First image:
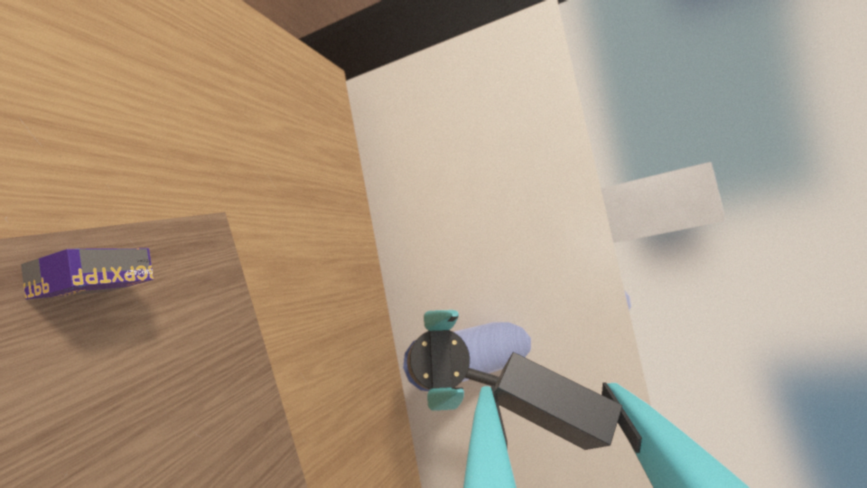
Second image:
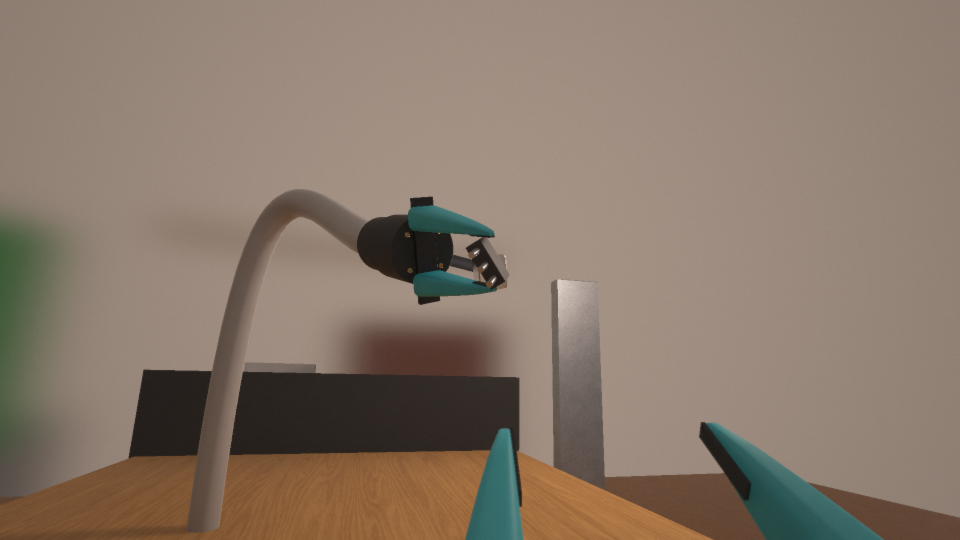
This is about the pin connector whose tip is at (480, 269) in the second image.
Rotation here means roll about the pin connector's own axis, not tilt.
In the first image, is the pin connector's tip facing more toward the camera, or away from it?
away
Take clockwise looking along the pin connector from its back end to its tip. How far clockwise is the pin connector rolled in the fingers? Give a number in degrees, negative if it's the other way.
29
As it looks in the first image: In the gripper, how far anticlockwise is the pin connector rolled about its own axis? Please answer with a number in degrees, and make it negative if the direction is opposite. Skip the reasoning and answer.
-29
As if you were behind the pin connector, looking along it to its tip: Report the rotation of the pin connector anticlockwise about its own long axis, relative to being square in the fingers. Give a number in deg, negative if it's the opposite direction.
-29
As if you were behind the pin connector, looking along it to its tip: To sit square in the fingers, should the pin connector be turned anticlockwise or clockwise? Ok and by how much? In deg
anticlockwise, 29°
